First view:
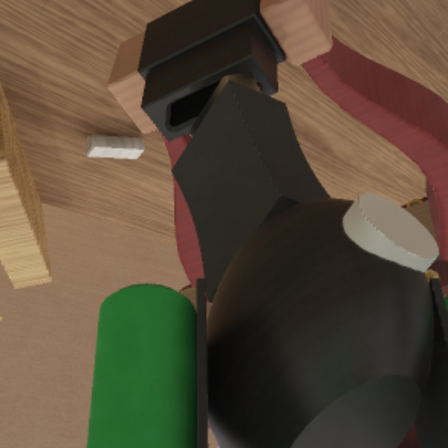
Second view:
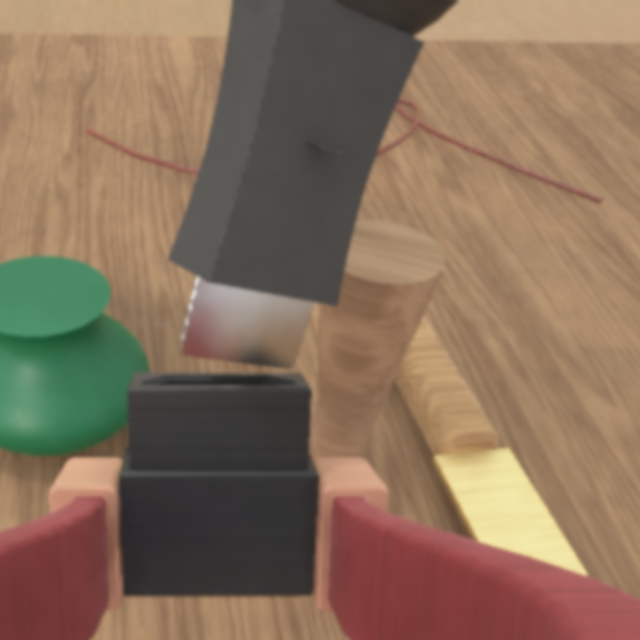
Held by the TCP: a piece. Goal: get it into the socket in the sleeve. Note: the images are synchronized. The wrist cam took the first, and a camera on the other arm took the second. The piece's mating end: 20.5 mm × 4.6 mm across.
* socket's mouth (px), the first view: (208, 101)
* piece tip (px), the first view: (215, 107)
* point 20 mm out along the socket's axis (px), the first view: (203, 165)
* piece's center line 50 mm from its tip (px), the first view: (283, 275)
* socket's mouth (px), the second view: (218, 379)
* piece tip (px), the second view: (231, 358)
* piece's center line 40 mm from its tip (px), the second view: (313, 70)
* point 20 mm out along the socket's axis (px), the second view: (219, 242)
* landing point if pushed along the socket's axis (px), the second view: (231, 379)
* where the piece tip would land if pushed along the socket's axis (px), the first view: (216, 97)

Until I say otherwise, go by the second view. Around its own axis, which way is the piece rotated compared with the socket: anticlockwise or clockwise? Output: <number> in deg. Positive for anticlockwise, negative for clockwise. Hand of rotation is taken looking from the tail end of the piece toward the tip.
27

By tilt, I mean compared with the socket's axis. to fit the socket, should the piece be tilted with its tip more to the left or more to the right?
right

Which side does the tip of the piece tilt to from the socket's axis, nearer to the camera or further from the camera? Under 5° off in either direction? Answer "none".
none

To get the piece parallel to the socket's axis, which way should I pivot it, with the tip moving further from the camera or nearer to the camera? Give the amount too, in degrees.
nearer, 2°
